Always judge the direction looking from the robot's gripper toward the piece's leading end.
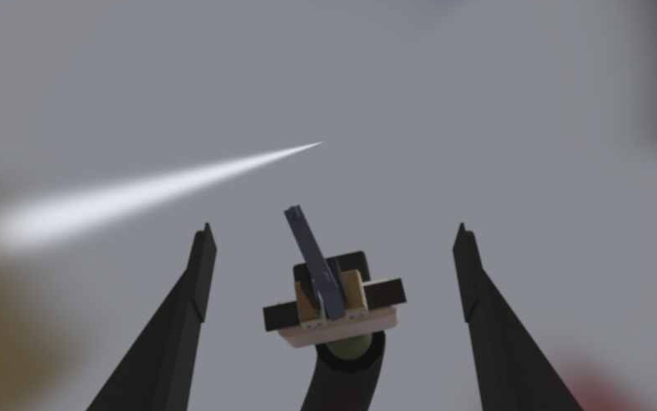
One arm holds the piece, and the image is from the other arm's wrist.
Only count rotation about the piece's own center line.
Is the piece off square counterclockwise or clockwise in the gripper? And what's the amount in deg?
Clockwise, 13°
